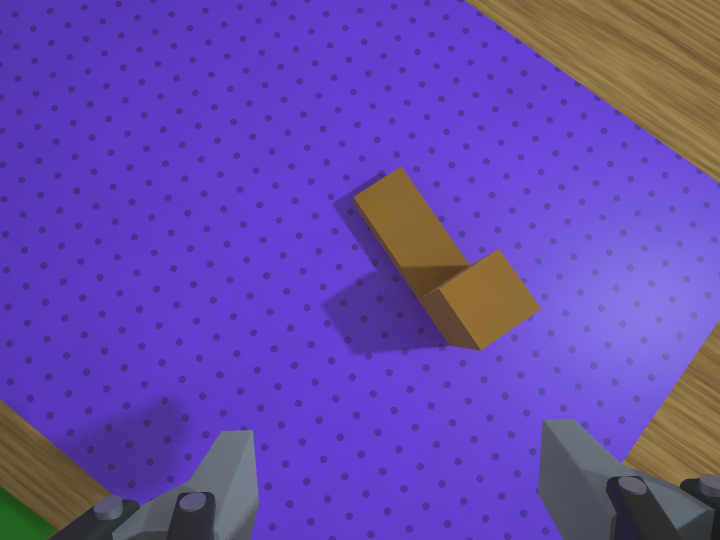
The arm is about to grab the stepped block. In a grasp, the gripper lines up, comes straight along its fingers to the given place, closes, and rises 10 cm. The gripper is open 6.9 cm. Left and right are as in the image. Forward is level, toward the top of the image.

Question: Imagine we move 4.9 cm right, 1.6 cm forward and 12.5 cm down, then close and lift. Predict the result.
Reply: It slips out as the fingers close.

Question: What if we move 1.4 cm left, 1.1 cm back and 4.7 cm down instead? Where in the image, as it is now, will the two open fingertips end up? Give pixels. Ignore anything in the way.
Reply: (240, 464) and (447, 457)
